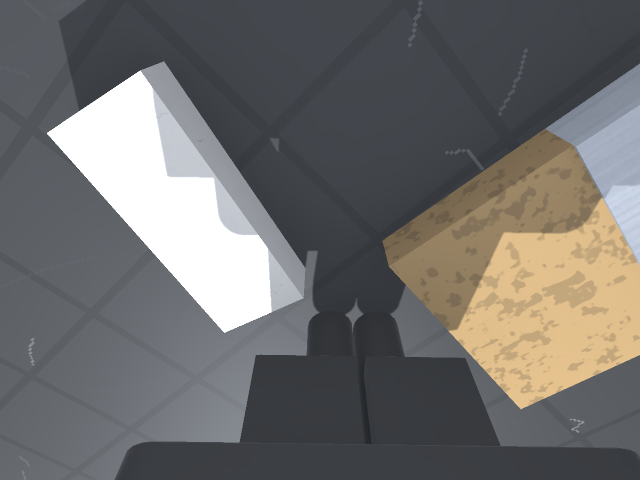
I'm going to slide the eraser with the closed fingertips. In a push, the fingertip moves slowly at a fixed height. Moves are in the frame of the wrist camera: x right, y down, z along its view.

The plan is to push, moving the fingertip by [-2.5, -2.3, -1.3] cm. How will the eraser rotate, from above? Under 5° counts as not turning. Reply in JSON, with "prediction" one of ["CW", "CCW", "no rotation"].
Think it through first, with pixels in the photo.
The push goes from [351, 333] to [253, 253].
In the photo, it goes mostly left.
The center of mass is at [197, 211].
The push's line passes through the center of mass.
Pushing left, through the center of mass, slides it with almost no turn.
Answer: {"prediction": "no rotation"}

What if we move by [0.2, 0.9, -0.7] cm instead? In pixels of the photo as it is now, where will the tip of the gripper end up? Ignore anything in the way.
[360, 372]

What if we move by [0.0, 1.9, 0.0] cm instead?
[351, 400]
